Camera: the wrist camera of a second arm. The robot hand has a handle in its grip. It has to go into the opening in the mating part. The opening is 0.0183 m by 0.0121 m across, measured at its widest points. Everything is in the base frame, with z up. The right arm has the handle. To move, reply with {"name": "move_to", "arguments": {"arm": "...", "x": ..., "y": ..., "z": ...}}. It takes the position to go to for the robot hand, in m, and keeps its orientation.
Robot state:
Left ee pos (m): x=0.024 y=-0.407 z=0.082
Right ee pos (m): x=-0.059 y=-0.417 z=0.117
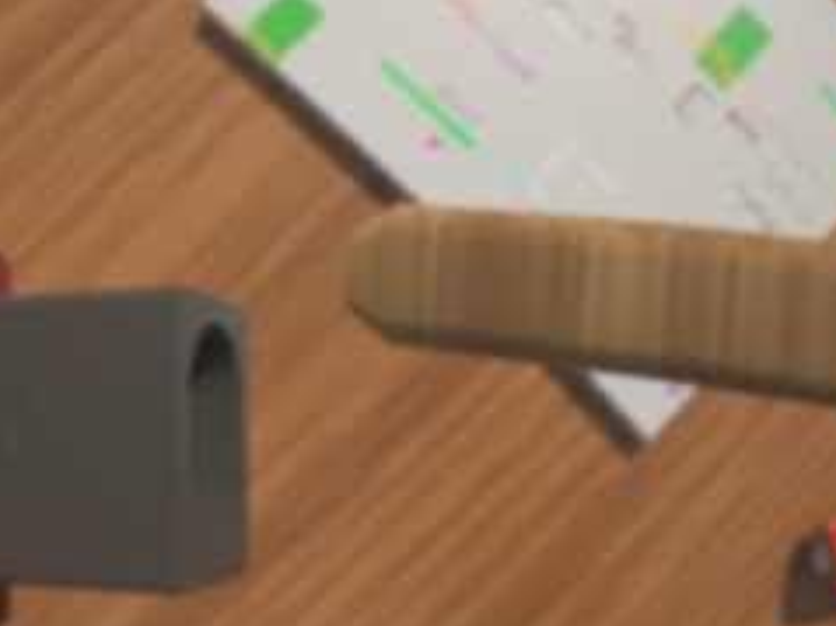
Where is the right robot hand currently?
x=-0.059 y=-0.417 z=0.117
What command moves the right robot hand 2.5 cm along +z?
{"name": "move_to", "arguments": {"arm": "right", "x": -0.059, "y": -0.417, "z": 0.142}}
